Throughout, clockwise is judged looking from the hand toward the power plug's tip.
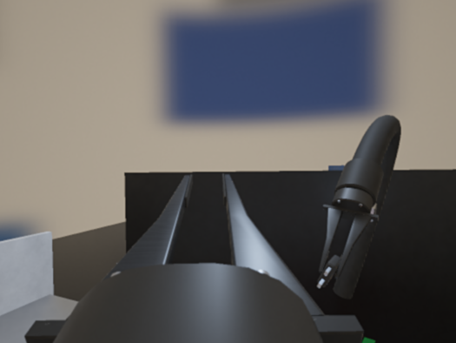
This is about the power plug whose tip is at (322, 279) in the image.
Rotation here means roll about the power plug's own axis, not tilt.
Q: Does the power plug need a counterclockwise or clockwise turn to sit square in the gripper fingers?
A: Clockwise
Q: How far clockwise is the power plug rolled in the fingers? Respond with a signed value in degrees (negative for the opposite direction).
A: -18
